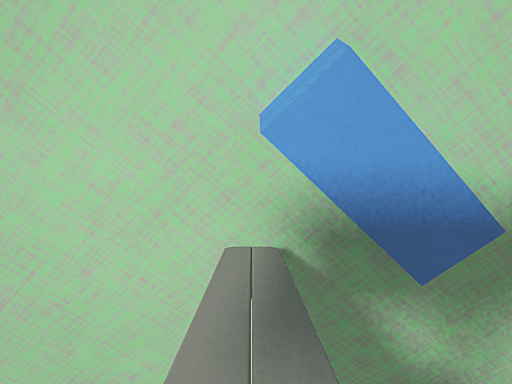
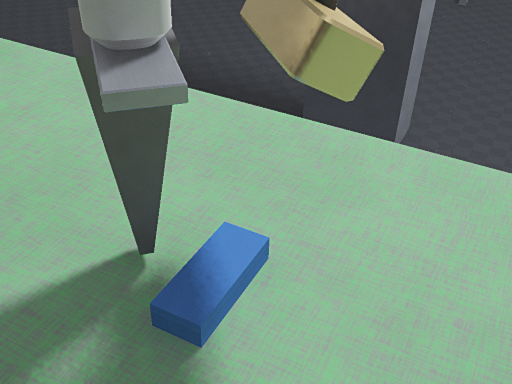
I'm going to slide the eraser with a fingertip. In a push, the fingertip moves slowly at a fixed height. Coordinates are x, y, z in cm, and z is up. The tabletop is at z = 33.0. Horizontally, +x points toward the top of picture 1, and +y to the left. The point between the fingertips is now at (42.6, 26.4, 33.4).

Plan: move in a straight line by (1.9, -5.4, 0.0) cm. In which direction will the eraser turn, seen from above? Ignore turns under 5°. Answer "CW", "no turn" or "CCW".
CCW
